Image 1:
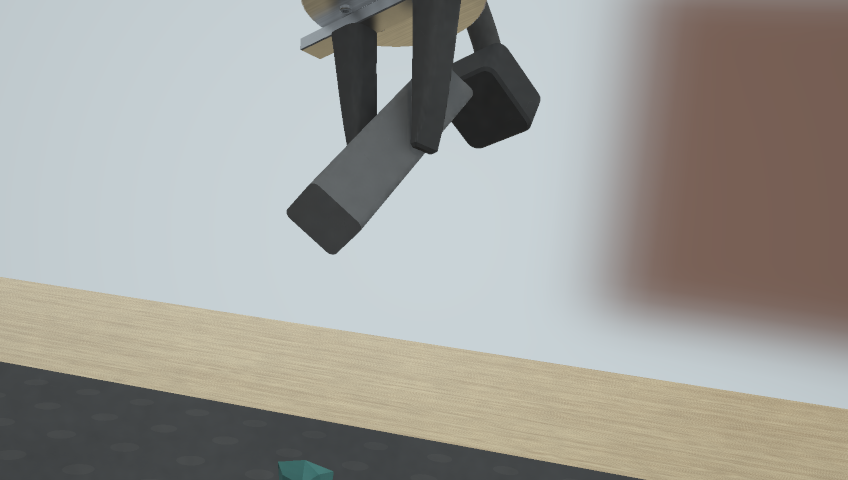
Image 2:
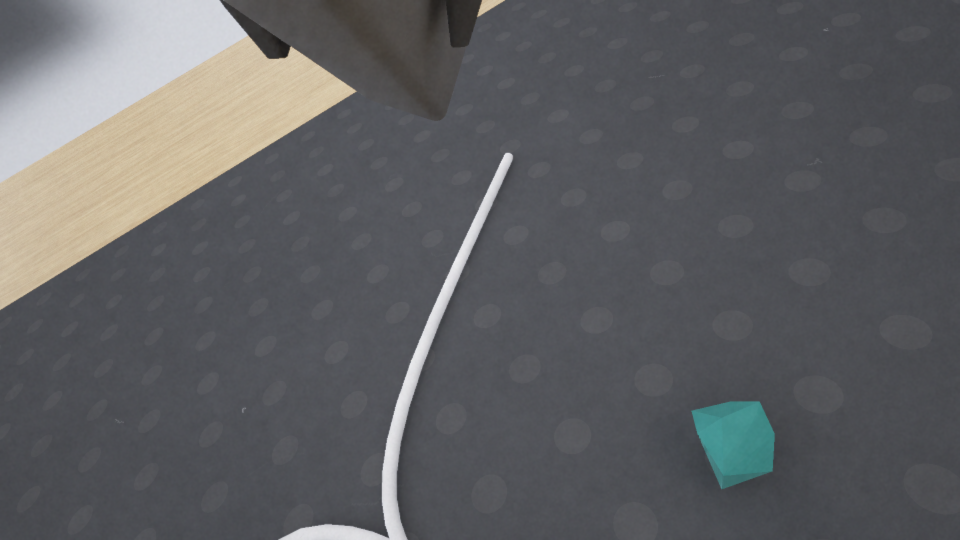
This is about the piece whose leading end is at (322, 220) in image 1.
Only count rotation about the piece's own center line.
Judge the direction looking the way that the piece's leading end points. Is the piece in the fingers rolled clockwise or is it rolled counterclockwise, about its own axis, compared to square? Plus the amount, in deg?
clockwise, 21°
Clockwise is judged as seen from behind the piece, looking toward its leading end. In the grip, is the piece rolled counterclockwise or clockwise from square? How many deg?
clockwise, 21°
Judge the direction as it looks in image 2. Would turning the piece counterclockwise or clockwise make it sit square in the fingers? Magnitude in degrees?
counterclockwise, 21°
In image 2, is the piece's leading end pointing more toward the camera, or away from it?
away
